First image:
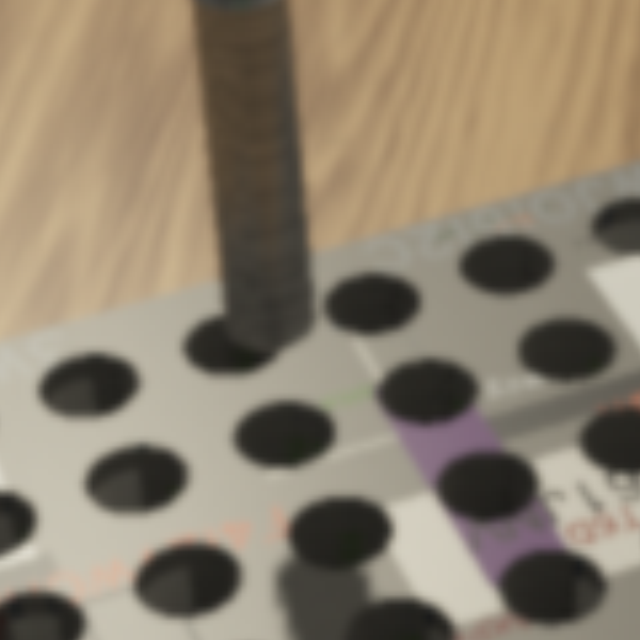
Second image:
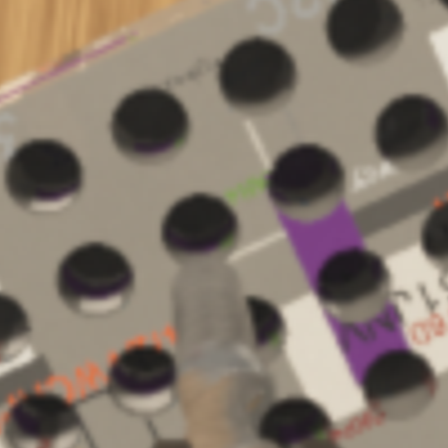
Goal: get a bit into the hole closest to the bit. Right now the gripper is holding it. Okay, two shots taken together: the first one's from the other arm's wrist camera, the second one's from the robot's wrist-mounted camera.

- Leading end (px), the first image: (271, 327)
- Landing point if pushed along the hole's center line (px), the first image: (283, 459)
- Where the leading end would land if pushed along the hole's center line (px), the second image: (201, 259)
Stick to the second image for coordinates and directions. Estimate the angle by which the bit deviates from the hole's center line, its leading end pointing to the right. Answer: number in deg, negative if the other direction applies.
0
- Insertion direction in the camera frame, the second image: [0.00, -0.21, 0.98]
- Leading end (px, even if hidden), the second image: (206, 289)
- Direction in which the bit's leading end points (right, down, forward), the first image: [0.01, 0.78, 0.62]
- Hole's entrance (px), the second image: (200, 231)
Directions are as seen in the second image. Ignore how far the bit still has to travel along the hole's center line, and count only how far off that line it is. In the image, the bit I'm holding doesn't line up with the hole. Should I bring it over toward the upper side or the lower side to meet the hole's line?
upper
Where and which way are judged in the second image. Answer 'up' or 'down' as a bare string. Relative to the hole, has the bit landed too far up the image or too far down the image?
down
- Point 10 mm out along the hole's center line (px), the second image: (203, 249)
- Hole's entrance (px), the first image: (284, 434)
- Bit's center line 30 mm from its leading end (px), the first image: (245, 48)
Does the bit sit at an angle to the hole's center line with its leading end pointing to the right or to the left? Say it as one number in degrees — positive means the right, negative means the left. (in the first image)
0
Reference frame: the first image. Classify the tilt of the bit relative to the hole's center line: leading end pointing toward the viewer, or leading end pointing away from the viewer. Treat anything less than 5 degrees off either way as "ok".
ok
